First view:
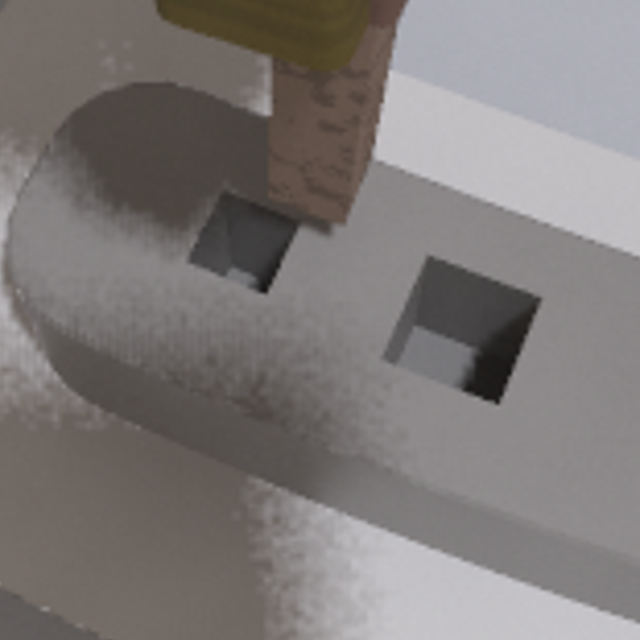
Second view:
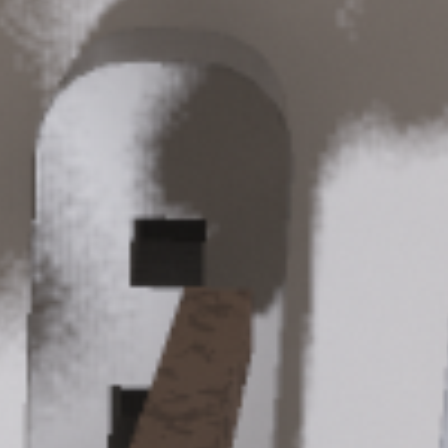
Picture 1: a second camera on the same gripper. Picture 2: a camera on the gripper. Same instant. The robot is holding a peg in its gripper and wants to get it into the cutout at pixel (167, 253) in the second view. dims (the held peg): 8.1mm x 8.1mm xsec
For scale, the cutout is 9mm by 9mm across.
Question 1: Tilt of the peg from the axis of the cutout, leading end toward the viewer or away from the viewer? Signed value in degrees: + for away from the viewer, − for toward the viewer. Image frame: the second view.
-4
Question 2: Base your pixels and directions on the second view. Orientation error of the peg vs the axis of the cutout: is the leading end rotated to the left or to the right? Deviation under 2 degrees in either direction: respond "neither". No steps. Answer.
Right
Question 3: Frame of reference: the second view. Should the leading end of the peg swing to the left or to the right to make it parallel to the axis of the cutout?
Left
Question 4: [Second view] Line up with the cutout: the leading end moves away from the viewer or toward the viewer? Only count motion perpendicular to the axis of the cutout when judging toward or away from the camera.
Toward
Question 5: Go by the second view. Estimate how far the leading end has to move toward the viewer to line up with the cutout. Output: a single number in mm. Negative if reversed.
5.1
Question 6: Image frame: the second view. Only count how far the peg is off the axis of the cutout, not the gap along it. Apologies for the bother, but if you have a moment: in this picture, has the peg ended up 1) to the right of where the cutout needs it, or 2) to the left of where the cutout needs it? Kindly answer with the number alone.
1
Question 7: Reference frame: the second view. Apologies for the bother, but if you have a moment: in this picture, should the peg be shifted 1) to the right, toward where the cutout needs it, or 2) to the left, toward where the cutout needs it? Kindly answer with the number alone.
2
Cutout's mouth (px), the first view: (244,241)
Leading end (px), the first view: (320,176)
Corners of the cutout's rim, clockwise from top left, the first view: (223,190), (301,222), (266,295), (185,261)
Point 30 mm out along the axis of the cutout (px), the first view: (233,105)
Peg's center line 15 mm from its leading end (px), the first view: (326,120)
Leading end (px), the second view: (218,319)
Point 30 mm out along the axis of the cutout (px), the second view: (153,333)
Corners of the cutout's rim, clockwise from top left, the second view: (131,216), (206,220), (202,290), (129,286)
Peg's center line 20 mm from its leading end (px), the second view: (199,388)
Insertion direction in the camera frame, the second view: [0.07, -0.05, 1.00]
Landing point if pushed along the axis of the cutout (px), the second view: (219,299)
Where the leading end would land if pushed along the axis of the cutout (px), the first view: (319,208)
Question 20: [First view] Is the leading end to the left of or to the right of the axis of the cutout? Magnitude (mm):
7.9 mm right
